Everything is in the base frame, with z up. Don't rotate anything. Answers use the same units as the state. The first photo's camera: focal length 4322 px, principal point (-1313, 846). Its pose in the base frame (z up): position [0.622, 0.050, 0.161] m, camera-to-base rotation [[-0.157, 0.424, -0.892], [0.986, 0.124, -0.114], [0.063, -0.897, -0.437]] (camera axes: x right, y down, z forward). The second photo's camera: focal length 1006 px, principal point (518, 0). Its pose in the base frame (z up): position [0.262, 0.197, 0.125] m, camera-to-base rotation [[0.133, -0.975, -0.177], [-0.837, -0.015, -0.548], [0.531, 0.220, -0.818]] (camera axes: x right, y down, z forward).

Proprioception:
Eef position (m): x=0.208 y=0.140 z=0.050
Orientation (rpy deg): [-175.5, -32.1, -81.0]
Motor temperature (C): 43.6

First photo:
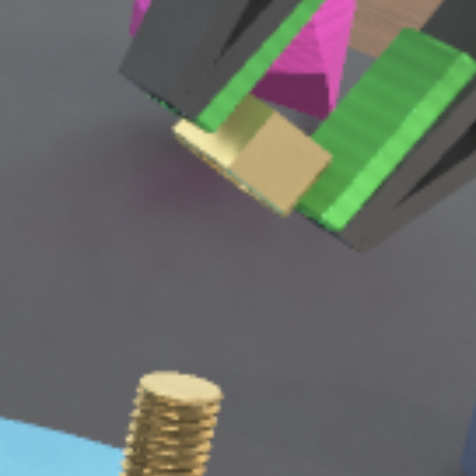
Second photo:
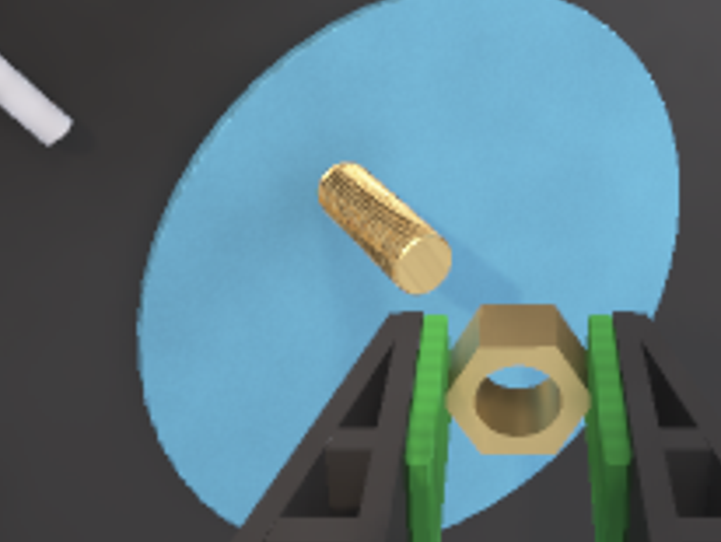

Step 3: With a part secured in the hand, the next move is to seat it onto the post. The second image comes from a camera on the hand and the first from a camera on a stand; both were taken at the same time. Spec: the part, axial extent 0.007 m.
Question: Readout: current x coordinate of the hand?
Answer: 0.208
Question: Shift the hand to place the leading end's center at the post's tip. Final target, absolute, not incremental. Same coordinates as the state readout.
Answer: x=0.208 y=0.140 z=0.029
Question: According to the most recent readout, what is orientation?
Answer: [-175.5, -32.1, -81.0]
